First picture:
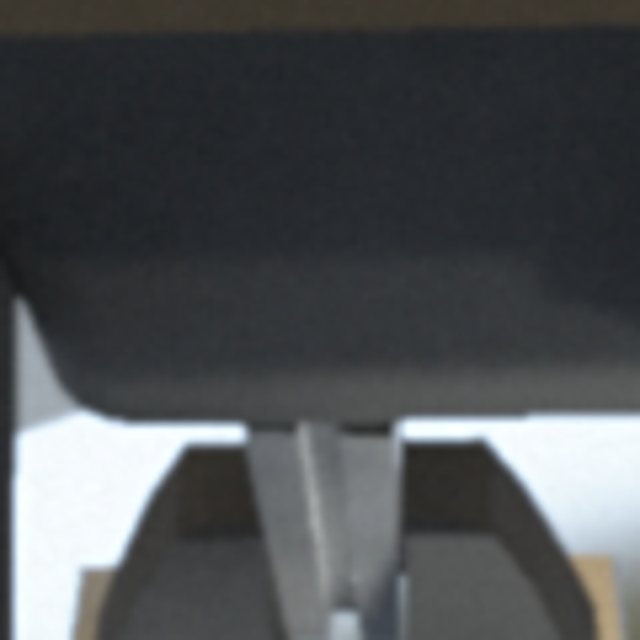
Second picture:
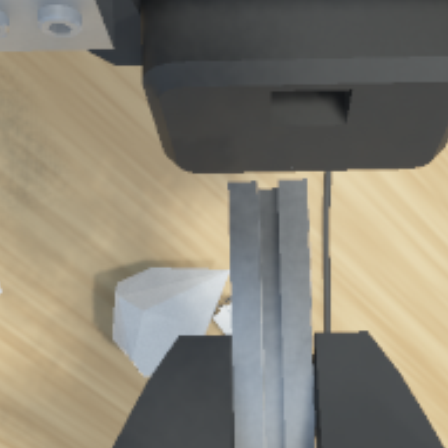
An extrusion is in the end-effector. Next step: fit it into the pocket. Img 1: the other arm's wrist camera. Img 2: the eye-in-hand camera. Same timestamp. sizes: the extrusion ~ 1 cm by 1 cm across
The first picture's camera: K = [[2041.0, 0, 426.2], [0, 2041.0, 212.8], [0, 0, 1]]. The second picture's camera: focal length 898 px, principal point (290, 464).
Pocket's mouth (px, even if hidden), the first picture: (406, 298)
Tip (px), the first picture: (323, 364)
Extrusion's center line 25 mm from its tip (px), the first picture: (337, 487)
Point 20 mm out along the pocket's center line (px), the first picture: (408, 415)
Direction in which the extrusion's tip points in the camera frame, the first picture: [0.00, -0.45, -0.89]
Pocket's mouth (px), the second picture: (310, 108)
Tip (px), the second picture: (270, 194)
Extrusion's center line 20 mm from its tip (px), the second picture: (274, 344)
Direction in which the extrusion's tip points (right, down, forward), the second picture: [-0.03, -1.00, 0.05]
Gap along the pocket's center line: 11.2 mm
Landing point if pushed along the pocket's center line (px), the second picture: (267, 110)
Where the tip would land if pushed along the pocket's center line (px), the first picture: (315, 294)
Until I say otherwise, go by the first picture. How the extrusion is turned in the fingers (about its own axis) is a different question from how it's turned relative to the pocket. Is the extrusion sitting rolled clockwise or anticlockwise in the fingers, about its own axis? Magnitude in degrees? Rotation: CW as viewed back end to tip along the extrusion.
4° anticlockwise
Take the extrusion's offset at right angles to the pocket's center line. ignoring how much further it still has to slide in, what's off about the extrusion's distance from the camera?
it's too far
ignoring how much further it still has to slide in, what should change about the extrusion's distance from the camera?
make it closer
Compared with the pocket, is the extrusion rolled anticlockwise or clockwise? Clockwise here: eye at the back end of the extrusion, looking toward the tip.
Anticlockwise
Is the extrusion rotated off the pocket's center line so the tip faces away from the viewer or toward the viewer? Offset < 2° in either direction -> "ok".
ok
